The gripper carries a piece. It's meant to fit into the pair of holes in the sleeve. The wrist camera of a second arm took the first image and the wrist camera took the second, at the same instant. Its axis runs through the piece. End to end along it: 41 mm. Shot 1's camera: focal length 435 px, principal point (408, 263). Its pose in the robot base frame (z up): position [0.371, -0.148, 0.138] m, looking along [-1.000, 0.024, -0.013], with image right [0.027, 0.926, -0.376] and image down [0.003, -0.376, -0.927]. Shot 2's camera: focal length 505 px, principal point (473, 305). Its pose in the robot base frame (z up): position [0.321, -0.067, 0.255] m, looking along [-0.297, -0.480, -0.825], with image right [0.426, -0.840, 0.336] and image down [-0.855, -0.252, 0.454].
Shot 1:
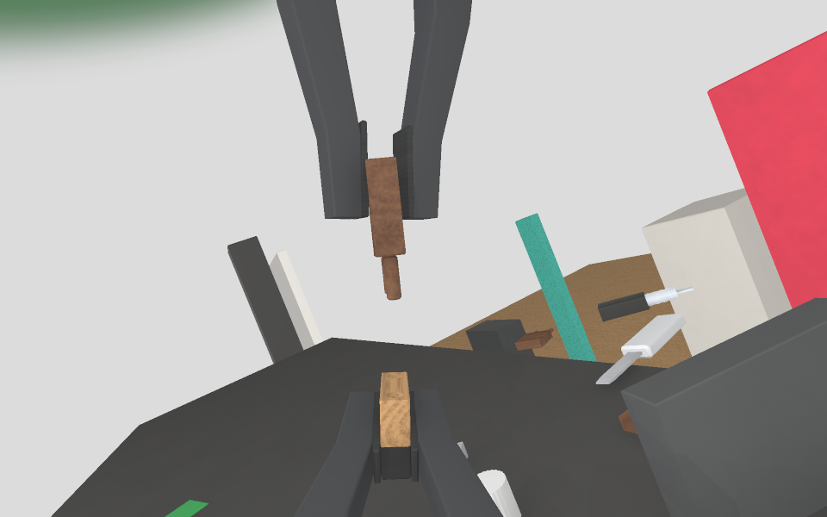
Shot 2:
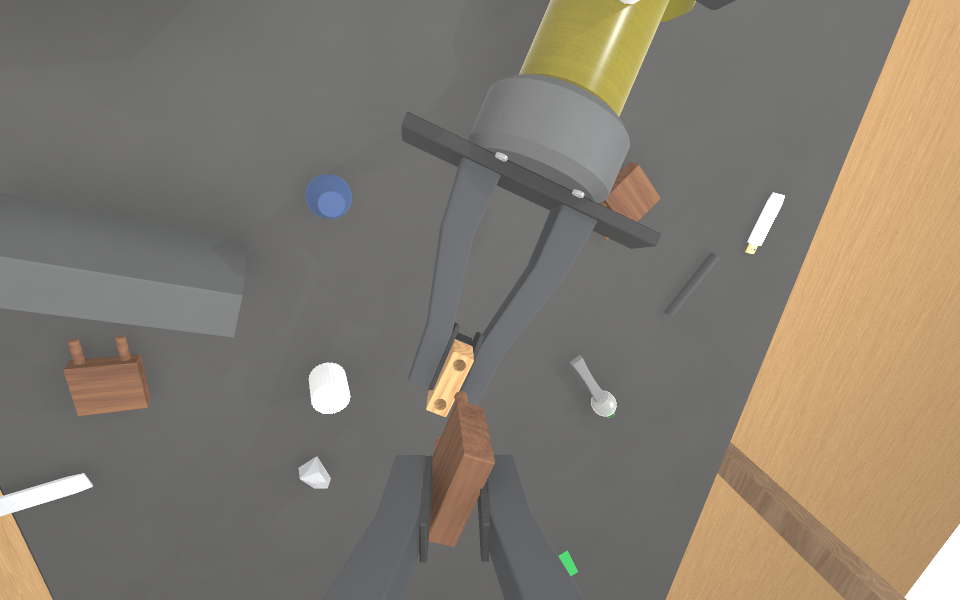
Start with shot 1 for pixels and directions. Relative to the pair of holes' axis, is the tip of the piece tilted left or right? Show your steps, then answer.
Tip at (392, 296)
30 mm back along its center line: (382, 202)
If it were straight, that would be at (390, 201)
The difference has a component of 8.1 px left
At about 3.18 px/mm, that's 8.1 / 3.18 = 2.5 mm
Its tail end leans asin(2.5 / 30) = 5° that way, so its tip points right
Answer: Right

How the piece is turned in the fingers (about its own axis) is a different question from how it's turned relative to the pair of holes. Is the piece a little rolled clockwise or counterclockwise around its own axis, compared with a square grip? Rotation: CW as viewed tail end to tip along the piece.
Clockwise

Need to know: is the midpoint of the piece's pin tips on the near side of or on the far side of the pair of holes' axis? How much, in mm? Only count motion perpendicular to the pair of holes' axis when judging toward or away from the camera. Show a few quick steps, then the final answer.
Shot 1: tip at (392, 296), pair of holes at (394, 384)
Shot 2: tip at (450, 418), pair of holes at (449, 385)
Let g be the gap along the axis, d the offset away from shot 1's camera, and s the offset to the right in shot 1
s ≈ 0.0 mm
In shot 1 it looks 27.0 mm out along the axis: 0.95 g + 0.31 d = 27.0
In shot 2 it looks 11.3 mm out along the axis: 0.44 g + 0.83 d - 0.34 s = 11.3
Solving: g = 29.0 mm, d = -1.8 mm
Answer: Near side, 1.8 mm
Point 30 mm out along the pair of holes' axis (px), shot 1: (392, 292)
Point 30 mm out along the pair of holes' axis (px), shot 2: (448, 424)
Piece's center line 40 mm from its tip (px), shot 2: (459, 501)
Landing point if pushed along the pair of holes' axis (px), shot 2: (451, 381)
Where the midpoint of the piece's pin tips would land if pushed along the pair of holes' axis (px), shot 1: (394, 386)
